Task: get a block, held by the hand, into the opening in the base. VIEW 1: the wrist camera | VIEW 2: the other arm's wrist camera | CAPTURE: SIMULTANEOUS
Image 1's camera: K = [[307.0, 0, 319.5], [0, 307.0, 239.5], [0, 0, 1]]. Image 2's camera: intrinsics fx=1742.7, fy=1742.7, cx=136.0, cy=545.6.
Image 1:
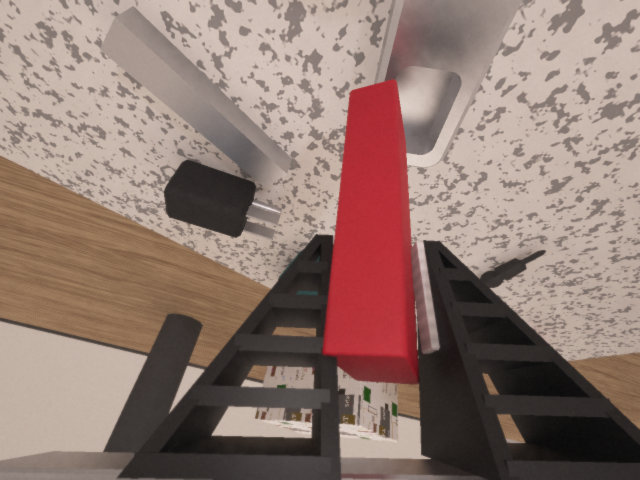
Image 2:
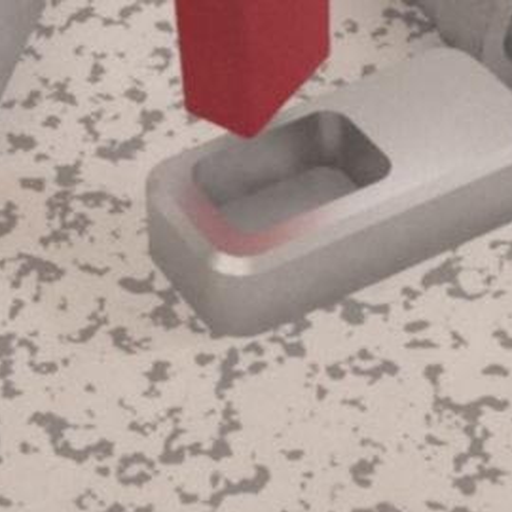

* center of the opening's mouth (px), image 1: (416, 115)
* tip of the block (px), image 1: (379, 119)
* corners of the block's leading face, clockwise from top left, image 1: (348, 90), (396, 77), (406, 144), (366, 152)
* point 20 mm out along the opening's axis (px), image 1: (419, 151)
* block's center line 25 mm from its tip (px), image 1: (378, 177)
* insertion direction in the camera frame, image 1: [0.14, -0.78, 0.61]
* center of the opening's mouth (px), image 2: (290, 169)
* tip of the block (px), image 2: (258, 81)
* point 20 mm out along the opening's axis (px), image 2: (294, 68)
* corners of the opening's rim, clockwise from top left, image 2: (180, 167), (334, 103), (402, 171), (244, 239)
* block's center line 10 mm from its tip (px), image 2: (255, 33)
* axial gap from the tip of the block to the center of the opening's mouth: 8.5 mm
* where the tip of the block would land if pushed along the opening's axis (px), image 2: (257, 122)
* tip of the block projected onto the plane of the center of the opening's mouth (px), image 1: (380, 105)
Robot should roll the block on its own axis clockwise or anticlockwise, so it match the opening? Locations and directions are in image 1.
clockwise
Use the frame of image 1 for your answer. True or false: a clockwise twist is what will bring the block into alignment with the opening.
True
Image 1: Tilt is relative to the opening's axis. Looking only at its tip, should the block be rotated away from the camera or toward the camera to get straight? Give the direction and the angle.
Away from the camera, 5.4°
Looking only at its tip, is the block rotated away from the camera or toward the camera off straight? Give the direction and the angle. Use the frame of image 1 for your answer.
Toward the camera, 5.4°
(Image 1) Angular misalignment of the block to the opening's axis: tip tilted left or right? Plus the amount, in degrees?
0.5° left
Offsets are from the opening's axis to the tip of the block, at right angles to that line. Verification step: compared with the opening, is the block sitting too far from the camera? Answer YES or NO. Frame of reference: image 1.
NO
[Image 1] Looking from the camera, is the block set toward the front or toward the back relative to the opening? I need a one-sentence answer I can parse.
It is set toward the front.
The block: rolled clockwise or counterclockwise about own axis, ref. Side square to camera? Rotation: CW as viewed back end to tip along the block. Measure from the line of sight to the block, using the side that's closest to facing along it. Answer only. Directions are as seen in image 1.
counterclockwise
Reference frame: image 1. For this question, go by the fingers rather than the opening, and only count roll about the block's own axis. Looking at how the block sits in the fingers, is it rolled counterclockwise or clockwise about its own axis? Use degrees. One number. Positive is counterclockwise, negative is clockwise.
+23.6
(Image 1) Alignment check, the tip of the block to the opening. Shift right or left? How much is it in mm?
11.6 mm right
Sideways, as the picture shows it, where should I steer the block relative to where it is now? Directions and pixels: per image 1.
Further right
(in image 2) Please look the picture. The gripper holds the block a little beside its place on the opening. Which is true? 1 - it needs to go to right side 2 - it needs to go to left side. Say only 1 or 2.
1
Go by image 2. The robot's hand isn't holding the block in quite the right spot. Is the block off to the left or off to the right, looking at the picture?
It's off to the left.
